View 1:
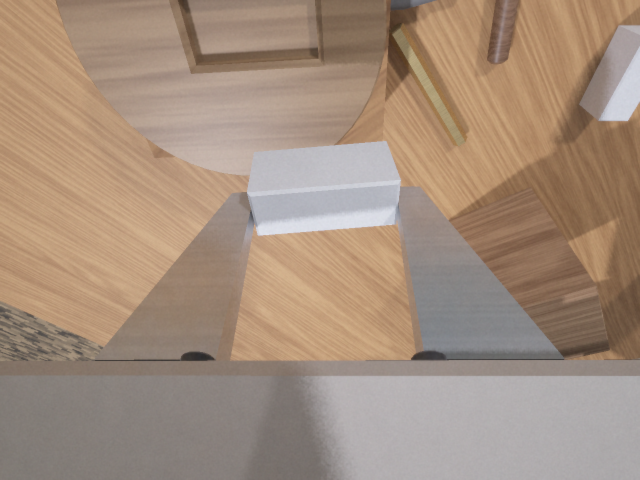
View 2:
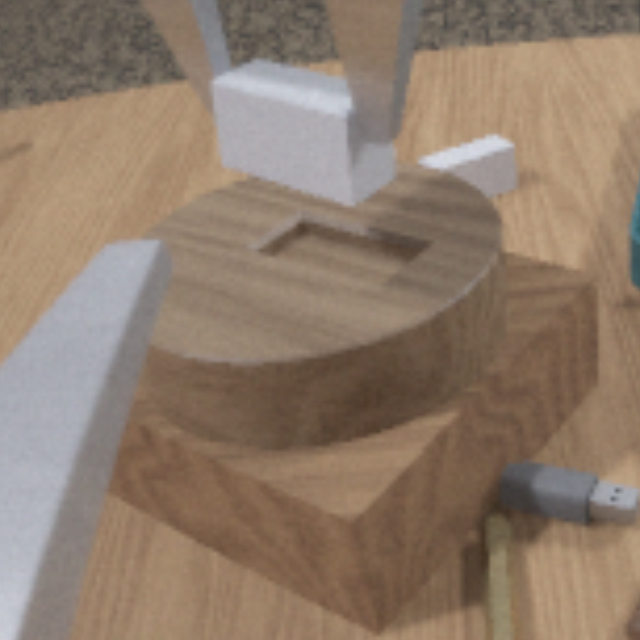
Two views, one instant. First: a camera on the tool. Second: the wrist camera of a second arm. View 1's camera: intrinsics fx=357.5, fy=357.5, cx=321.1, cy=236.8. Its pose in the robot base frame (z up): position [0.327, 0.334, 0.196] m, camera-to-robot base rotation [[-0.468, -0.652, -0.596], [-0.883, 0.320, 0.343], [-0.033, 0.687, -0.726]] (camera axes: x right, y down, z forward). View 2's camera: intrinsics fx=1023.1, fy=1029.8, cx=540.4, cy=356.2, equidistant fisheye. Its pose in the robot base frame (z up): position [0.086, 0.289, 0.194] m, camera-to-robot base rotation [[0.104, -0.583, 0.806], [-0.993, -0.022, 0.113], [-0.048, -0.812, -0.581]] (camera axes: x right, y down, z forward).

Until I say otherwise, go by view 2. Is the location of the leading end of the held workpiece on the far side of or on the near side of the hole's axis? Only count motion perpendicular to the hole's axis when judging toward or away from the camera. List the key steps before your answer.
View 2: leading end at (306, 174), hole at (336, 245)
View 1: leading end at (321, 166), hole at (250, 31)
Let g be the gap along the axis, d the offset away from view 2's camera, and s the offset to the right in view 2
s ≈ -4.1 mm
In view 2 it looks 16.2 mm out along the axis: 0.88 g + 0.47 d = 16.2
In view 1 it looks 36.3 mm across the axis (right is positive): -1.0 d = 36.3
Solving: g = 37.8 mm, d = -36.3 mm
=> Near side
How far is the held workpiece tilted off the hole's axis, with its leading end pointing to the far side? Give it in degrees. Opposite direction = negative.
3
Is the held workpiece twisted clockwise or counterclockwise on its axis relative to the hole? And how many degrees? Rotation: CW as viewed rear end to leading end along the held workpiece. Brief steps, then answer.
Across its leading end, its midline runs from (247, 156) to (372, 194)
Matched to the hole, that would run from (247, 155) to (371, 194)
So it's rolled about 0°
=> 0°
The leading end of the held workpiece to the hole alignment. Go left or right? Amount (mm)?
Right, 4.1 mm
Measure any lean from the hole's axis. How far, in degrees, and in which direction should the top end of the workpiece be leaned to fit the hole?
3° to the left
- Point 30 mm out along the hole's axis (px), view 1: (230, 62)
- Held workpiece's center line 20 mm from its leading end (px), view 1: (325, 208)
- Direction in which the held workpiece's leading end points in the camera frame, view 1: [-0.05, -0.68, 0.73]
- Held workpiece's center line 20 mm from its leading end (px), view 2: (298, 88)
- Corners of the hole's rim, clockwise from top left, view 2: (253, 246), (301, 213), (423, 244), (376, 281)
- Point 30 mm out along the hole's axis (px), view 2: (319, 141)
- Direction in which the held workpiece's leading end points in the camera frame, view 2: [-0.02, 0.79, 0.61]
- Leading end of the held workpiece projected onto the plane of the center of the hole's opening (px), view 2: (332, 320)
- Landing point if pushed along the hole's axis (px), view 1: (324, 112)
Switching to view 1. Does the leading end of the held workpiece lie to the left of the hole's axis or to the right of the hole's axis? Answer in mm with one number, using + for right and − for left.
32.0
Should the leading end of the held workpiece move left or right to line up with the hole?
Left
